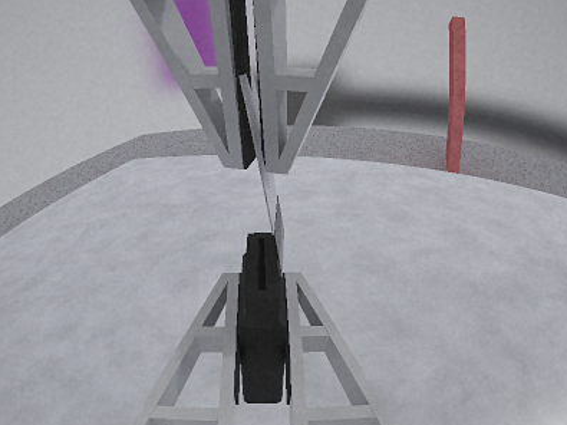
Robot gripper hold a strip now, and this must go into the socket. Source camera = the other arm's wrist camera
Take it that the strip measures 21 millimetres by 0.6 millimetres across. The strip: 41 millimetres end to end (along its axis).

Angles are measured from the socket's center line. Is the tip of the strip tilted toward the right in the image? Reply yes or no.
yes

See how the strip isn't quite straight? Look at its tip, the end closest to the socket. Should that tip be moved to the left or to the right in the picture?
Left

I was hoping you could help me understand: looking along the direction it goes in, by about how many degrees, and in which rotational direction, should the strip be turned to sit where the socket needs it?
4° counterclockwise

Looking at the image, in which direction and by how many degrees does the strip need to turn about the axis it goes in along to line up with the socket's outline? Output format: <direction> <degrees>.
counterclockwise 4

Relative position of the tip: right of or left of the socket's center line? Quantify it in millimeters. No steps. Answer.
right, 4.7 mm

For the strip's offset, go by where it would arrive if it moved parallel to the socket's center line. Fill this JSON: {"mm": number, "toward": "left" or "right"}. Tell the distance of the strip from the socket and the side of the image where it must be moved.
{"mm": 4.7, "toward": "left"}

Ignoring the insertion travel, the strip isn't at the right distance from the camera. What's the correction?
Bring it closer to the camera.

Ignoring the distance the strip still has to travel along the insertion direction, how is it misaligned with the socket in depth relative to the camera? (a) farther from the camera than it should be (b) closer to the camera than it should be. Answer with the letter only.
a

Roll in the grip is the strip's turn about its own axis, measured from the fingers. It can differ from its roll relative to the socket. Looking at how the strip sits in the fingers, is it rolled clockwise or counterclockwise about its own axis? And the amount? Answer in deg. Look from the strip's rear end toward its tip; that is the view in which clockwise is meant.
counterclockwise, 15 degrees

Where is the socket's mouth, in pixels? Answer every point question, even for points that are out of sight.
(261, 260)

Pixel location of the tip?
(282, 250)

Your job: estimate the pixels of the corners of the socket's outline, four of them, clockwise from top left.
(258, 238), (264, 238), (265, 288), (258, 289)

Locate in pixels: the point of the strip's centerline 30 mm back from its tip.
(257, 124)

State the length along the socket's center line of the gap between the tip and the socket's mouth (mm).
1.4 mm

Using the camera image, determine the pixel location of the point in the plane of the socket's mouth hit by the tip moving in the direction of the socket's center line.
(282, 255)
